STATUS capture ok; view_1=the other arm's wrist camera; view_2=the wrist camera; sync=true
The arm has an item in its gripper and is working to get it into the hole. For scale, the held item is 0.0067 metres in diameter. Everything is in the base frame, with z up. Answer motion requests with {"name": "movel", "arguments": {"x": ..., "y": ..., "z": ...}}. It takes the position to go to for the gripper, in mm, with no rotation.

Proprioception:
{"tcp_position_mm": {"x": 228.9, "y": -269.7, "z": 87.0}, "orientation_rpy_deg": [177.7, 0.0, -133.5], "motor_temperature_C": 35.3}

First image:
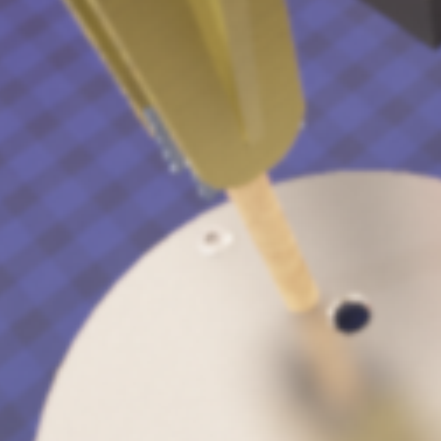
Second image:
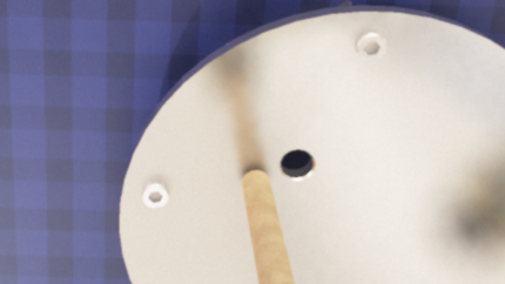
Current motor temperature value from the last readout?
35.3 C

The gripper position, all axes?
{"x": 228.9, "y": -269.7, "z": 87.0}

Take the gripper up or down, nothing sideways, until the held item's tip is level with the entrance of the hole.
{"name": "movel", "arguments": {"x": 228.9, "y": -269.7, "z": 85.8}}
